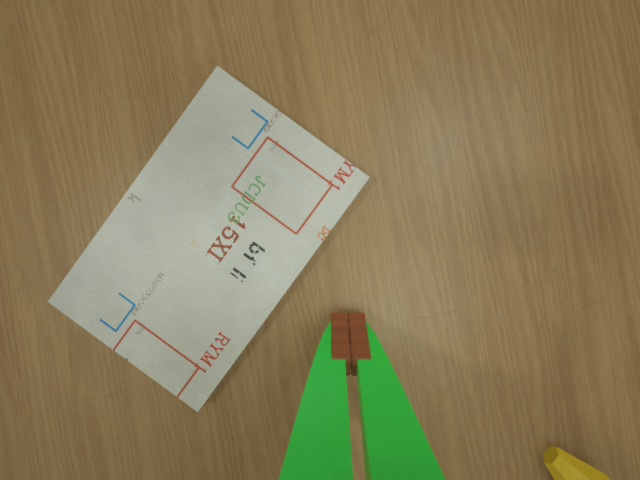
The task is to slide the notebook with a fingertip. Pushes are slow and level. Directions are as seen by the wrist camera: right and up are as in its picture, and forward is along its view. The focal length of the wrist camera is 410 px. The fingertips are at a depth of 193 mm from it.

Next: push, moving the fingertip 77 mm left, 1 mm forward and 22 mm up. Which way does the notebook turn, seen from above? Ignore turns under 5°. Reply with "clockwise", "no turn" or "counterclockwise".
clockwise

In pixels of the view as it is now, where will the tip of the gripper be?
(184, 273)
